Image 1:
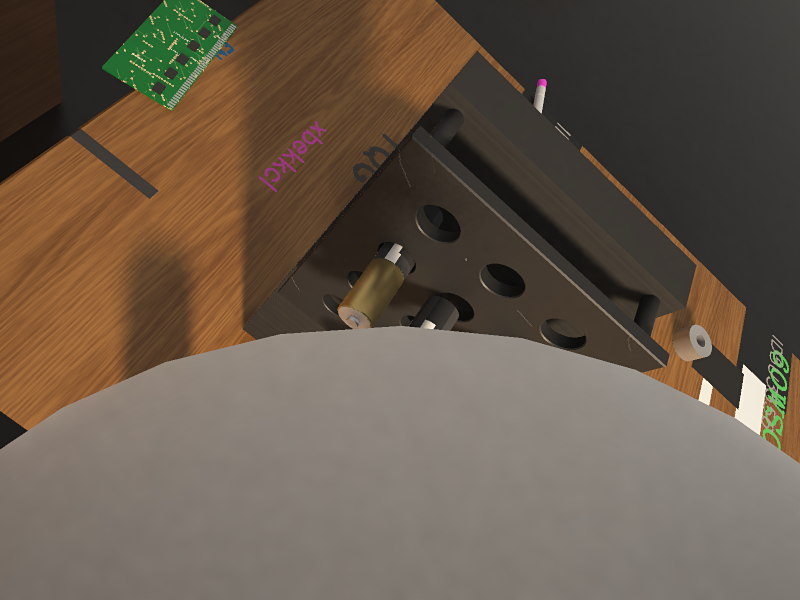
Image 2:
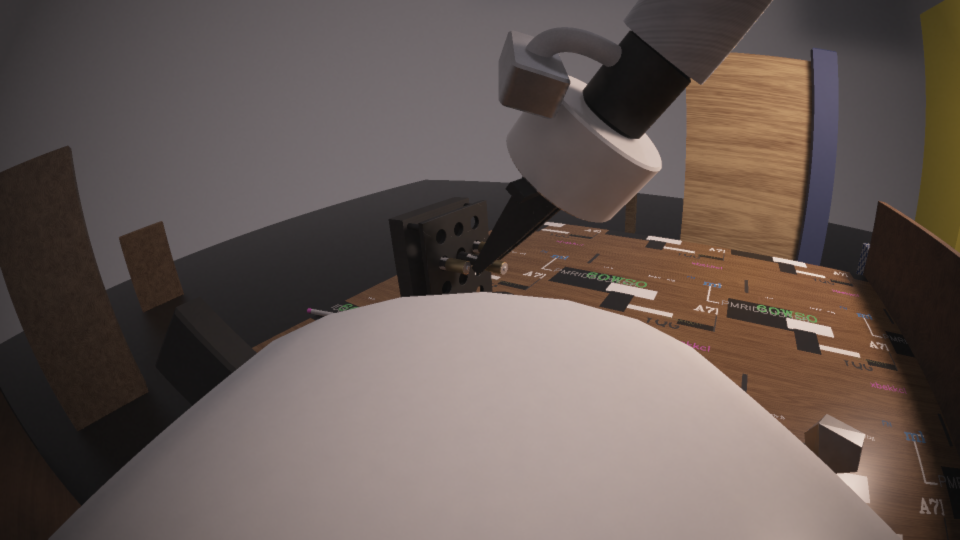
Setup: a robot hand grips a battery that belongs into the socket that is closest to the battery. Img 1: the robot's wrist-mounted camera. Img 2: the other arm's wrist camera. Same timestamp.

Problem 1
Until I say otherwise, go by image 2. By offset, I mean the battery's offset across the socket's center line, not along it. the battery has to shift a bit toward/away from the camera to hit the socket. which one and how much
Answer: away, 1.4 mm

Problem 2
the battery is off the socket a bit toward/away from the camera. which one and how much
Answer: toward, 1.4 mm

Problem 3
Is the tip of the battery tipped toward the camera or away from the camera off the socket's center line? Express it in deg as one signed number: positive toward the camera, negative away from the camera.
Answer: -0.8

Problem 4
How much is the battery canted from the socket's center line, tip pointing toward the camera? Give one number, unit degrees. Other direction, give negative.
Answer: -0.8

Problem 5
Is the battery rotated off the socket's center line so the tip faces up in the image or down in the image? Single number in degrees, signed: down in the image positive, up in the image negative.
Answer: -3.0

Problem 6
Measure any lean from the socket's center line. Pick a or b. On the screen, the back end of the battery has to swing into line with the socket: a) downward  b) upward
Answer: b
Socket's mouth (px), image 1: [454, 307]
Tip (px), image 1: [443, 307]
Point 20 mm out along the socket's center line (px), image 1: [424, 361]
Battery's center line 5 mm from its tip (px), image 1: [434, 320]
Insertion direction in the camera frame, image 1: [0.46, -0.71, 0.53]
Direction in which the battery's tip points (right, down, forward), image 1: [0.50, -0.70, 0.50]
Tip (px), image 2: [460, 257]
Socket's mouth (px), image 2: [461, 254]
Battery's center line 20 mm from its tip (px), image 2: [479, 262]
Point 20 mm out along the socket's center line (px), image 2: [480, 258]
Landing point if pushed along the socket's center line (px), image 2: [459, 257]
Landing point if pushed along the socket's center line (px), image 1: [445, 304]

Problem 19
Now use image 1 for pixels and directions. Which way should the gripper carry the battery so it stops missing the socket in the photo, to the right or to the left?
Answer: It should carry it to the right.
